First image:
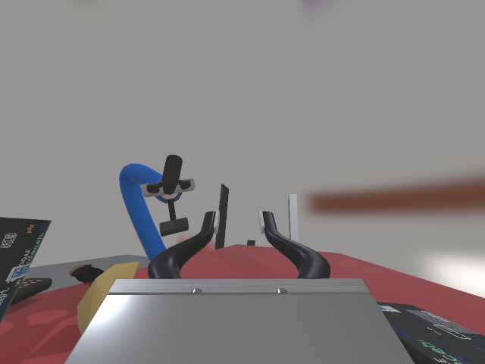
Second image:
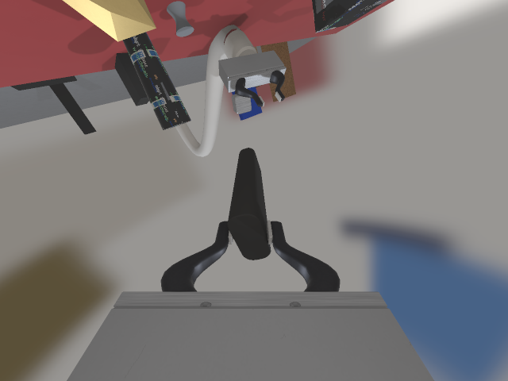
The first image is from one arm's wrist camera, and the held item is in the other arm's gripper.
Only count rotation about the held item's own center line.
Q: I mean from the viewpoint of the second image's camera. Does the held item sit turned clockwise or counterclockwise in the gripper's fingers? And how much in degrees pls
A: Counterclockwise, 18°

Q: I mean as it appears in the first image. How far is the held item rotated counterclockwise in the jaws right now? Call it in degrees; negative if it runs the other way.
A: -18
